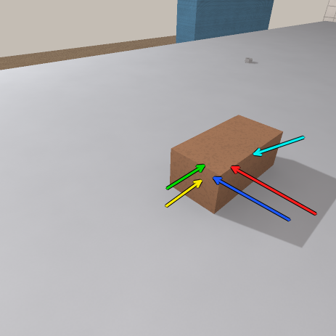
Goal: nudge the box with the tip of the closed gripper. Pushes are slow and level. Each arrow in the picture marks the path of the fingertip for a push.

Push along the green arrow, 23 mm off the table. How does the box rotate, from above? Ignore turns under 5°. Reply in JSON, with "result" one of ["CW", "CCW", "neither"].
{"result": "neither"}
